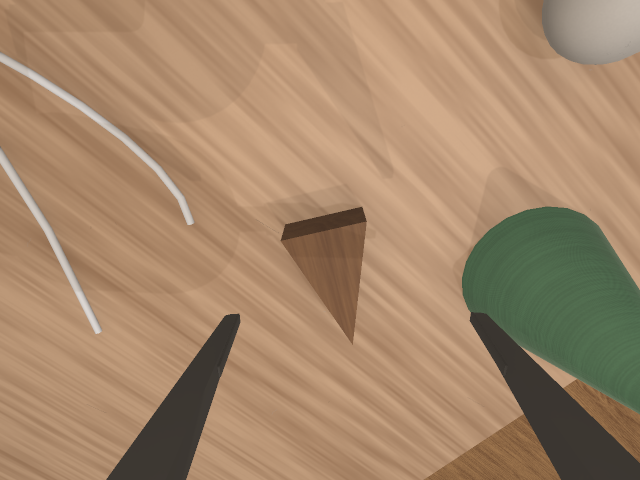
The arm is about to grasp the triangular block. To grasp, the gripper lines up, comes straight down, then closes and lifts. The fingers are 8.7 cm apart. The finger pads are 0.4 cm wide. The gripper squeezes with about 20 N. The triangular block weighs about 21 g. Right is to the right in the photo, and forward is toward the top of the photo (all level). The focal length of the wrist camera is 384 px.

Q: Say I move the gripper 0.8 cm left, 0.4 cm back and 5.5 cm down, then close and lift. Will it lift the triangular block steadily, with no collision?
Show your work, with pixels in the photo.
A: Open fingertips: [247, 264] and [416, 262]
Their height above the table: 1.7 cm
Way in: clear.
The fingers overlap it by 0.7 cm from their tips.
Width at the pads: 3.1 cm
Once gripped, the pads press on it about 15° from head-on.
Weight: about 21 g
Center of mass: [333, 262], 0.2 cm horizontally from the middle of where it's gripped
The pads can hold that.
Answer: Yes

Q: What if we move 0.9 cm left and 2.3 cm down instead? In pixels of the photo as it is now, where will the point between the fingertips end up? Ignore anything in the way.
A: [329, 287]

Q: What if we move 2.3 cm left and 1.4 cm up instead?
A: [289, 339]

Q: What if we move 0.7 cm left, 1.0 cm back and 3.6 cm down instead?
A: [334, 293]

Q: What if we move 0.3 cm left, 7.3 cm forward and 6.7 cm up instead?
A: [386, 145]
